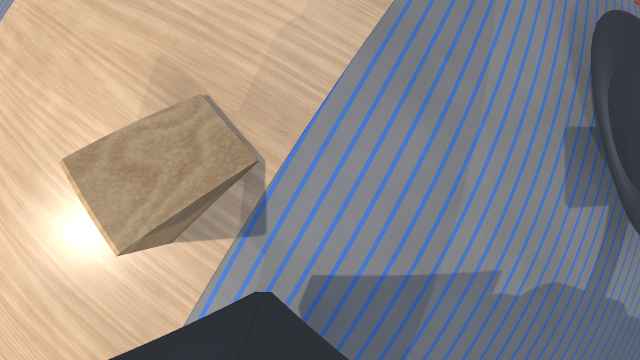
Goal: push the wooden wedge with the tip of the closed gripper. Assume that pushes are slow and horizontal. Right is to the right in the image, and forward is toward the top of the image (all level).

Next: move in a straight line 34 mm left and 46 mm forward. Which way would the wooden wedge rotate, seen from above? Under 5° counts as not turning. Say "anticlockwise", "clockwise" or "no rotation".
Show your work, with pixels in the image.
The push goes from (265, 306) to (177, 182).
In the image, it goes mostly up.
The center of mass is at (157, 177).
The push's line passes right of the center of mass.
Pushing up, right of the center of mass, turns it counterclockwise.
Answer: anticlockwise

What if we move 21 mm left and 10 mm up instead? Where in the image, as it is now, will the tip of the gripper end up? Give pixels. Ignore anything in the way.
(203, 310)
